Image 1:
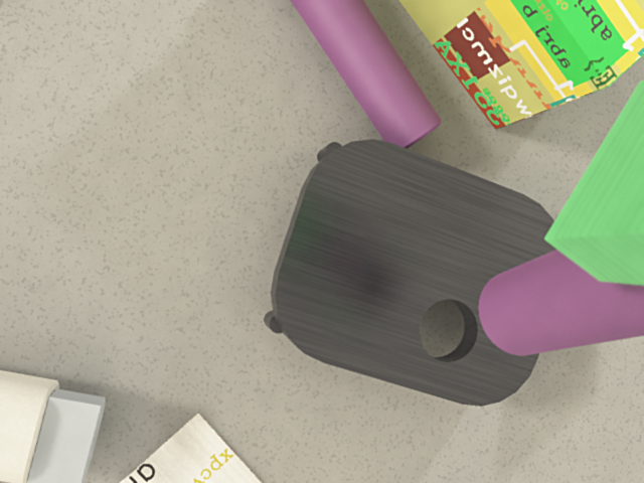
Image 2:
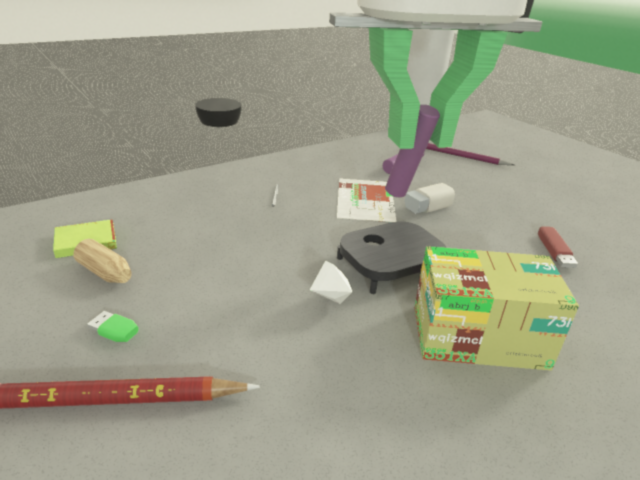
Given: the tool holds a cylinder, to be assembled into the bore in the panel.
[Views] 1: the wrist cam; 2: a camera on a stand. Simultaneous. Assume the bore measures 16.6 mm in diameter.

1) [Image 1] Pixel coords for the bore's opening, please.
(449, 330)
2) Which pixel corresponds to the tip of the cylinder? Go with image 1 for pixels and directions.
(515, 313)
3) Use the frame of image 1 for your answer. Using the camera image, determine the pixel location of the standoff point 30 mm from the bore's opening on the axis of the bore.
(508, 348)
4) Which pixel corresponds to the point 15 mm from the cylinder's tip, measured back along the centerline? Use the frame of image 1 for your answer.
(561, 299)
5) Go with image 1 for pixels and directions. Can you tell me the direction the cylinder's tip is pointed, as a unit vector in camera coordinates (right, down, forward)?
[-0.23, 0.26, 0.94]
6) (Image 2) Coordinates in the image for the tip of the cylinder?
(395, 191)
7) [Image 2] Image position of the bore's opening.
(373, 239)
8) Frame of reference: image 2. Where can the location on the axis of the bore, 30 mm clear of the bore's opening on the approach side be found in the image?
(378, 205)
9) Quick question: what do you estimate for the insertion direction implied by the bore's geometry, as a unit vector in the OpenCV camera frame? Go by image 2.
[-0.05, 0.85, 0.52]
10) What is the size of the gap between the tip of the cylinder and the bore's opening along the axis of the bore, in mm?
43.2 mm
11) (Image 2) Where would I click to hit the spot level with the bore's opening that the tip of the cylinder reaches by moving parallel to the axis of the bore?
(387, 241)
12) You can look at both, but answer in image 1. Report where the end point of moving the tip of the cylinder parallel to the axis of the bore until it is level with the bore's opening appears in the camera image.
(427, 296)
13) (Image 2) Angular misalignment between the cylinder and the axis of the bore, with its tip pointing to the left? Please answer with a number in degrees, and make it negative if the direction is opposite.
12
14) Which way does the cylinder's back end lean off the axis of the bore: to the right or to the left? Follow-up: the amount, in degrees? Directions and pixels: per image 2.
right, 12 degrees
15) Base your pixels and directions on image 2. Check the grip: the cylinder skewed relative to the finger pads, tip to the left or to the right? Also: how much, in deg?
left, 7 degrees
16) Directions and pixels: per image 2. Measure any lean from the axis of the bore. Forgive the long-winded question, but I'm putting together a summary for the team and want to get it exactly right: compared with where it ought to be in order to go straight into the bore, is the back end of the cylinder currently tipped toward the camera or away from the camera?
Toward
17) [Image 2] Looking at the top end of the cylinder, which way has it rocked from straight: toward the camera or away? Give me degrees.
Toward the camera, 9°
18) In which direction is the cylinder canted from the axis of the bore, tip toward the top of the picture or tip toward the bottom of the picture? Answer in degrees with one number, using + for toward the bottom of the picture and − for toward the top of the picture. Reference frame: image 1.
14
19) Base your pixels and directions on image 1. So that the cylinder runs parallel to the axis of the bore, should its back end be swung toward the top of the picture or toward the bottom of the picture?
down
